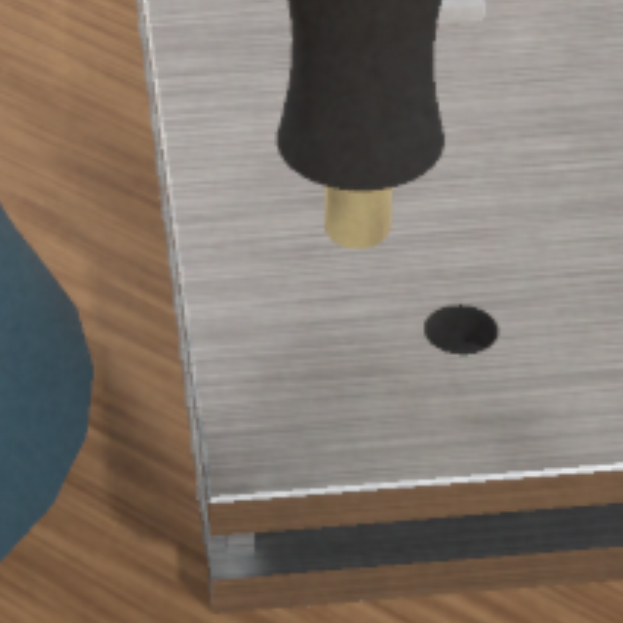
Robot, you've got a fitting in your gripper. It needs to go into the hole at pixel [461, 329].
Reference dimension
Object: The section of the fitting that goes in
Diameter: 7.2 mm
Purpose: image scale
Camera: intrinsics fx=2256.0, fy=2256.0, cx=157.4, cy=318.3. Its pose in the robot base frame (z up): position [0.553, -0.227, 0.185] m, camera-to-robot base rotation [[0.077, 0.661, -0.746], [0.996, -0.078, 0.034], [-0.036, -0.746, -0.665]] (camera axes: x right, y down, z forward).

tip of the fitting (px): (357, 228)
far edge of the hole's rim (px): (461, 304)
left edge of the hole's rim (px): (423, 327)
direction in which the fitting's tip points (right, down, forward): [0.04, 0.75, 0.66]
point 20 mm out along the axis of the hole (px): (471, 187)
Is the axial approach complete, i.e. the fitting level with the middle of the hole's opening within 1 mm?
no
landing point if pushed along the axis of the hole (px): (355, 304)
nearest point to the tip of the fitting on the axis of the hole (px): (466, 253)
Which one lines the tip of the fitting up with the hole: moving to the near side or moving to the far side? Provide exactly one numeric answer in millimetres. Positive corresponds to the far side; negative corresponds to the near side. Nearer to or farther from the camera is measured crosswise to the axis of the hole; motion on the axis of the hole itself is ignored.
-3.4
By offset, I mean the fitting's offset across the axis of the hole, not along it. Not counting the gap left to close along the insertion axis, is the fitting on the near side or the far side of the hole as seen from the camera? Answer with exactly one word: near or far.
far
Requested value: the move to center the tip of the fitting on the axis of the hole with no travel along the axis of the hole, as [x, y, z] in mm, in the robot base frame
[5.6, 10.9, 0.0]
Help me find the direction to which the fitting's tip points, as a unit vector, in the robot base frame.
[0.00, 0.00, -1.00]
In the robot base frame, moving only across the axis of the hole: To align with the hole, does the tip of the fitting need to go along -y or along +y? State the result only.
+y
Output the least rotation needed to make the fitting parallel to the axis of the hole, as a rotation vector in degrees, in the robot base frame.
[0, 0, 0]
